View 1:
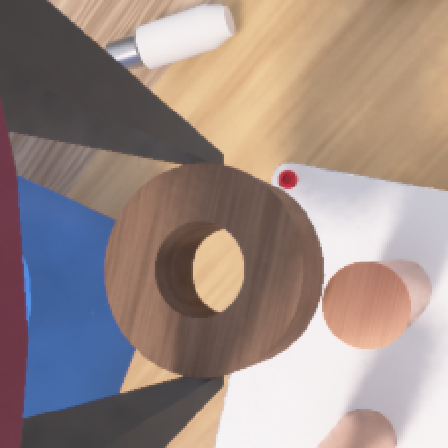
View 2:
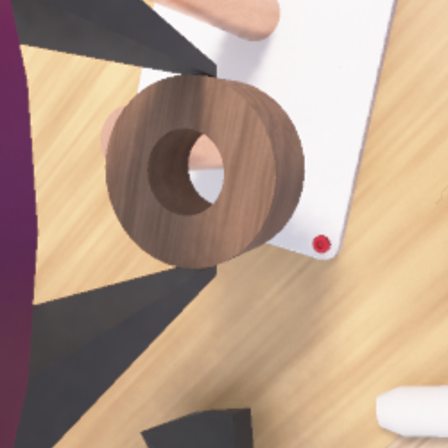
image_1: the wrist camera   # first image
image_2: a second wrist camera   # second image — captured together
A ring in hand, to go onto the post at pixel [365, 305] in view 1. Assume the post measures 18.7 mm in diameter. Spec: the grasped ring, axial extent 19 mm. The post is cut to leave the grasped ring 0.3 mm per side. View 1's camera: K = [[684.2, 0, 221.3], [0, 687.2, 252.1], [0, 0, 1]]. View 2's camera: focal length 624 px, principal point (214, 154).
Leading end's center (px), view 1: (231, 271)
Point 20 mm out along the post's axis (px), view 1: (347, 313)
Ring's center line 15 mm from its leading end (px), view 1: (206, 269)
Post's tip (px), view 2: (128, 139)
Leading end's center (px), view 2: (222, 166)
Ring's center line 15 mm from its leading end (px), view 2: (193, 170)
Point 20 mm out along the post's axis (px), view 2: (81, 137)
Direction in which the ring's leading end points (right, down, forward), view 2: [0.45, -0.04, 0.89]
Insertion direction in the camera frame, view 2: [0.45, 0.00, 0.89]
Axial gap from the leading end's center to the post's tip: 2.2 mm
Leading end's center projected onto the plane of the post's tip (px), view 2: (226, 166)
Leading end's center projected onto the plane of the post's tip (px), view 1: (234, 270)
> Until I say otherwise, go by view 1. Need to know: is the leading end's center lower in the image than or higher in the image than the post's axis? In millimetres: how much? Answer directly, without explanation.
Higher, 7.1 mm
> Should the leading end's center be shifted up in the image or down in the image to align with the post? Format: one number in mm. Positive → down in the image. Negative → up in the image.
+7.1
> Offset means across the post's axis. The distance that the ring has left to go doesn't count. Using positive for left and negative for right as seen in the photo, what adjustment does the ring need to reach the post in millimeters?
-29.5 mm
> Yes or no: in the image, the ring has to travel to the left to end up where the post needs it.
No
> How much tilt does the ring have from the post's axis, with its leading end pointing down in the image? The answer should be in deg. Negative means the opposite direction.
+2
